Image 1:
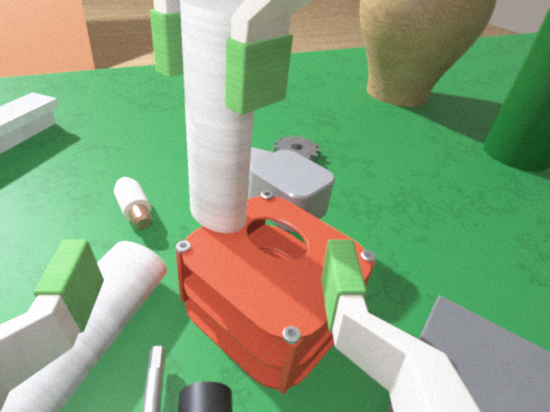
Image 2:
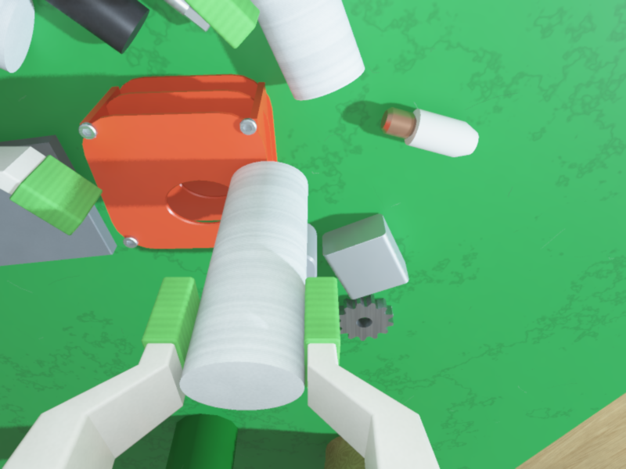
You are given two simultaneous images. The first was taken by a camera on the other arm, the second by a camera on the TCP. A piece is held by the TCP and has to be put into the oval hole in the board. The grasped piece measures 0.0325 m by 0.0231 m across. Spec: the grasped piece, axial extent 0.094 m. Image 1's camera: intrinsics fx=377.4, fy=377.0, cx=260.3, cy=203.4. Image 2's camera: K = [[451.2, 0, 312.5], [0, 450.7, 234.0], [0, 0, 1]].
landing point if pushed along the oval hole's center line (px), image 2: [269, 182]
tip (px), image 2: [269, 185]
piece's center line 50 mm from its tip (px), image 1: [218, 121]
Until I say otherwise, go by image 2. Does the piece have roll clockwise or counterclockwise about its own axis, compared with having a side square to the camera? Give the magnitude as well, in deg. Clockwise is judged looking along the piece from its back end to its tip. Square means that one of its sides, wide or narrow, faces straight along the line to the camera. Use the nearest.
counterclockwise, 10 degrees
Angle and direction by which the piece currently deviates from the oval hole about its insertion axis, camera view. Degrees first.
2° clockwise
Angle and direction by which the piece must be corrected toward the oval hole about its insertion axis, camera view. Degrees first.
2° counterclockwise
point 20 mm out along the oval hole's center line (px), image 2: [194, 233]
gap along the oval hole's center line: 2.1 mm
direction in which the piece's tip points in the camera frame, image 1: [-0.08, 0.78, 0.62]
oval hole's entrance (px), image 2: [203, 203]
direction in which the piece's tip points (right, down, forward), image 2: [0.00, -0.64, 0.76]
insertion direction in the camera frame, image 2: [0.00, -0.64, 0.76]
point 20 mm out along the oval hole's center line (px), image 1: [281, 204]
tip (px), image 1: [217, 213]
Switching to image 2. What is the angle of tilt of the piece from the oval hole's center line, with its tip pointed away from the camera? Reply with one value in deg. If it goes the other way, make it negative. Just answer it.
0
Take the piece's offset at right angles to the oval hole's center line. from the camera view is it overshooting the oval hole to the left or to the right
to the right
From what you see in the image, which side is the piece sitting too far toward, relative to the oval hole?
The right
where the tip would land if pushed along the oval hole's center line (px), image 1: [217, 216]
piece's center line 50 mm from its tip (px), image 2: [258, 268]
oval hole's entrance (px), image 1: [277, 236]
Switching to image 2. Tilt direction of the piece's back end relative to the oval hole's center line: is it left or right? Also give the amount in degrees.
0 degrees
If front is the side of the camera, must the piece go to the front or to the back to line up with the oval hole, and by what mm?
To the back, 19.4 mm.
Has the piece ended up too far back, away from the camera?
No
